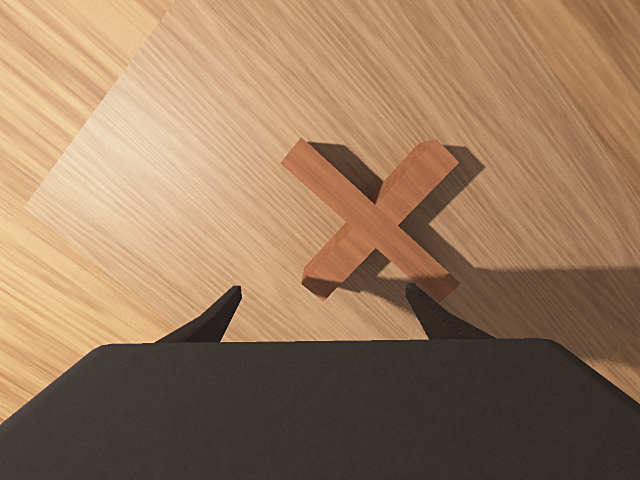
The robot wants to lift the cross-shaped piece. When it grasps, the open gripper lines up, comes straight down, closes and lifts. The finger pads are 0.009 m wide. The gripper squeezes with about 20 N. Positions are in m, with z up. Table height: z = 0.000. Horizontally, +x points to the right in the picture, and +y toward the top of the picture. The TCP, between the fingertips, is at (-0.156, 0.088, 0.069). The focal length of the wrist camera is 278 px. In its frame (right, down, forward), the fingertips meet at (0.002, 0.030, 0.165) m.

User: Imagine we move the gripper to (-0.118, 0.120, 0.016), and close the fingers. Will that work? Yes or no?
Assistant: Yes
